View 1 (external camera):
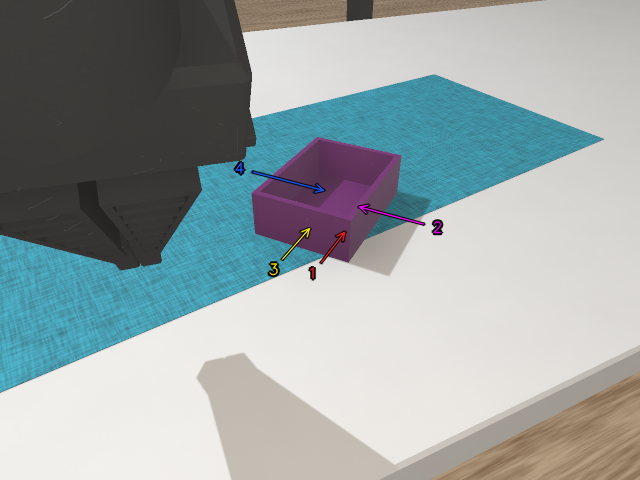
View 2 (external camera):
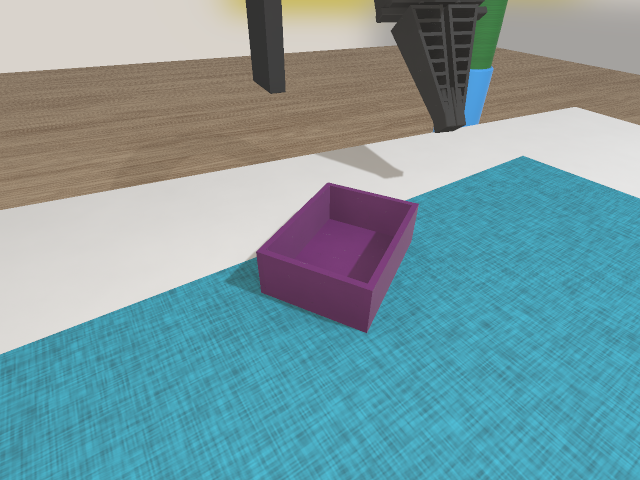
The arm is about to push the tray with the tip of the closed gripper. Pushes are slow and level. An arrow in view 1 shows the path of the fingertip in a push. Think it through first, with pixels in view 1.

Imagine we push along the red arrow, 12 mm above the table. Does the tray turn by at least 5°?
Center of mass: (330, 198)
Path: (321, 262) to (344, 232)
Looking along the push, its line passes 26 mm right of the center of mass.
Pushing on the right turns it counterclockwise.
Answer: Yes.
